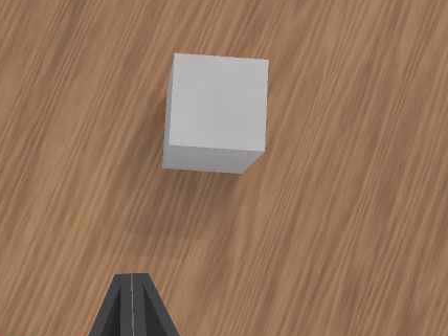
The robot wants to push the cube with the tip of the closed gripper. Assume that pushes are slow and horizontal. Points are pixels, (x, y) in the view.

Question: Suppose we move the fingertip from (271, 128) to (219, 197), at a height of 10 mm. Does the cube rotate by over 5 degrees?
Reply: Yes
